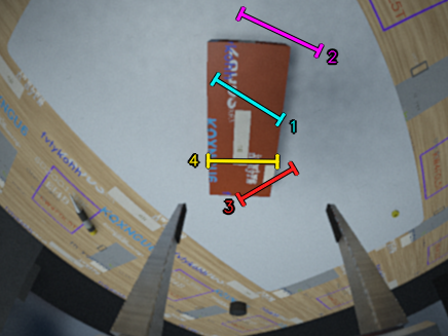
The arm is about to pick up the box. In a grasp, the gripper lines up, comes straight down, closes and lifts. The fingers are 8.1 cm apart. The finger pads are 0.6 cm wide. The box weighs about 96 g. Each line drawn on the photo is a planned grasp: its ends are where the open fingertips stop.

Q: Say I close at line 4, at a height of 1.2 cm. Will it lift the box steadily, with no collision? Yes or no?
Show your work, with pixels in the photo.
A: Open fingertips: [208, 160] and [277, 161]
Way in: clear.
The fingers overlap it by 1.8 cm from their tips.
Width at the pads: 7.3 cm
Once gripped, the pads press on it head-on.
Weight: about 96 g
Center of mass: [243, 124], 4.8 cm horizontally from the middle of where it's gripped
The pads can hold that.
Answer: Yes
